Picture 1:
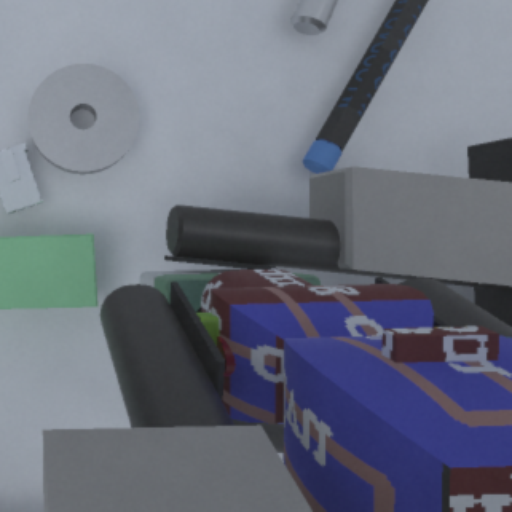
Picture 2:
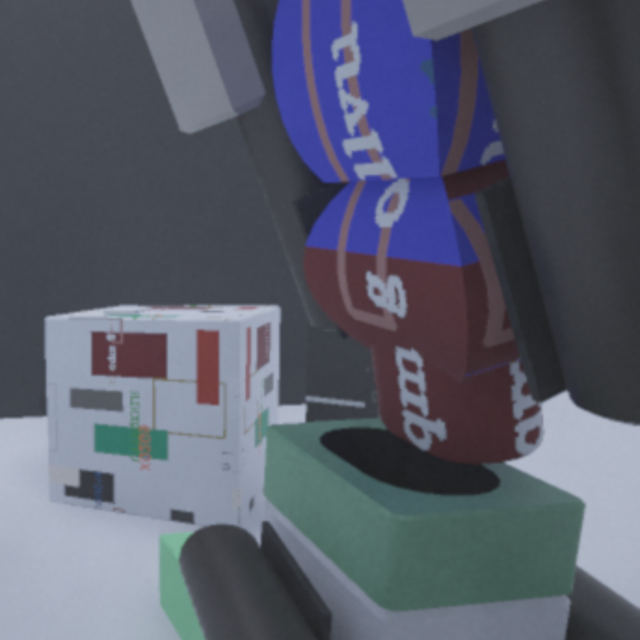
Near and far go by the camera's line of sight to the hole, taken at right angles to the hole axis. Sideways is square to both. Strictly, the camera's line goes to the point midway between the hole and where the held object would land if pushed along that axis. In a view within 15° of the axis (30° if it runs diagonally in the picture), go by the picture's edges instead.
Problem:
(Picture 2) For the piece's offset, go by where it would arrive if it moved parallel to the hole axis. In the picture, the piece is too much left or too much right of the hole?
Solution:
Too much right
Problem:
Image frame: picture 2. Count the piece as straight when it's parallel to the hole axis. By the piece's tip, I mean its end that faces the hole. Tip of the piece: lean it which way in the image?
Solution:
Left
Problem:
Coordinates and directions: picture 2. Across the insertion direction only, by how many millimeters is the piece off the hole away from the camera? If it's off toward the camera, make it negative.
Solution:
+4 mm
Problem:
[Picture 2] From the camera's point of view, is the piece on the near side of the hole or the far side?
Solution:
The far side.
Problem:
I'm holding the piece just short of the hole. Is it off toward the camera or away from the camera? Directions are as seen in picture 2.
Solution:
It's off away from the camera.
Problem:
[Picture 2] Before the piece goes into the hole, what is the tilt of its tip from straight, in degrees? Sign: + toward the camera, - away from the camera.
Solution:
-9.0°
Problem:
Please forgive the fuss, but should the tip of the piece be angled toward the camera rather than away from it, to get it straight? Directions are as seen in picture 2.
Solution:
Yes
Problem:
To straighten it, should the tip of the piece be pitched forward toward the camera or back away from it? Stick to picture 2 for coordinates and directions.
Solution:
The tip should be pitched forward toward the camera.
